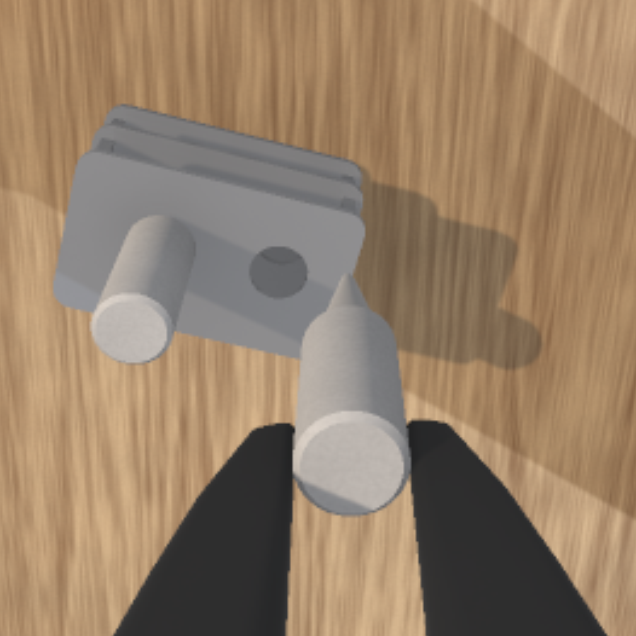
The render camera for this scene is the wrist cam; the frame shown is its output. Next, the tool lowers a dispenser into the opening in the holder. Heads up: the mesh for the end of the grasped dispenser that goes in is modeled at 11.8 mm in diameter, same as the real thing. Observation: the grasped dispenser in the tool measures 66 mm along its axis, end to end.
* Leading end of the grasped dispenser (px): (347, 279)
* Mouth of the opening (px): (278, 272)
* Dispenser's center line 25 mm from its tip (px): (348, 334)
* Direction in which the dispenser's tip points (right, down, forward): [-0.01, -0.25, 0.97]
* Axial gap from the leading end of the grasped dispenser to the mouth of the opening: 29.3 mm
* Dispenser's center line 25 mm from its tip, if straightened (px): (349, 350)
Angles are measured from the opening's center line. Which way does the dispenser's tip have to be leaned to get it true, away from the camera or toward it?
Toward
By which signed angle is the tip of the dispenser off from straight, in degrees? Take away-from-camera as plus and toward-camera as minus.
+7°
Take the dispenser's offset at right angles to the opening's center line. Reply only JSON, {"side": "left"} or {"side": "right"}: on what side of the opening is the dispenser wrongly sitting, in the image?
{"side": "right"}
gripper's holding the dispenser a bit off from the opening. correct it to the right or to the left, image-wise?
to the left
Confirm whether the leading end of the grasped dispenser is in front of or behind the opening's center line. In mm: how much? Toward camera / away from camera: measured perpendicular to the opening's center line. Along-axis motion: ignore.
14.8 mm in front
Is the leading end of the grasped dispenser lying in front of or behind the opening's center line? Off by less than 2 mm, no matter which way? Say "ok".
In front
